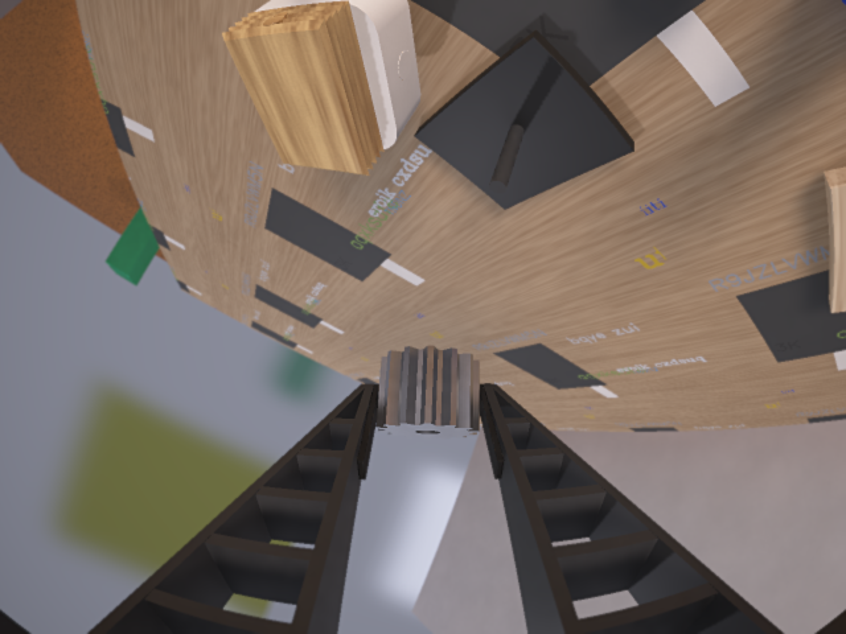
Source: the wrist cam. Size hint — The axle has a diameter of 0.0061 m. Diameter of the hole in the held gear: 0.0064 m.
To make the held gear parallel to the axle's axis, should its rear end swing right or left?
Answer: left
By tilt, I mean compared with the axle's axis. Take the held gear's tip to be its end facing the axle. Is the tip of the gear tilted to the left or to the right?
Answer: The tip is tilted to the left.
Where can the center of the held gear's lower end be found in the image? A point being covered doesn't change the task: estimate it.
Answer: (430, 363)
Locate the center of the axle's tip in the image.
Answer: (497, 187)
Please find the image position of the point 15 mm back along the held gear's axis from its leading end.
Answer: (428, 418)
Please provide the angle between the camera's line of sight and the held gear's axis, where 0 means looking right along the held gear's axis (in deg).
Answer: 71°
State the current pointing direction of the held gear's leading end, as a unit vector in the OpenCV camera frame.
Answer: [0.04, -0.90, 0.43]
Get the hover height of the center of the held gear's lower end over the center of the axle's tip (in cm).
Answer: 6.6 cm
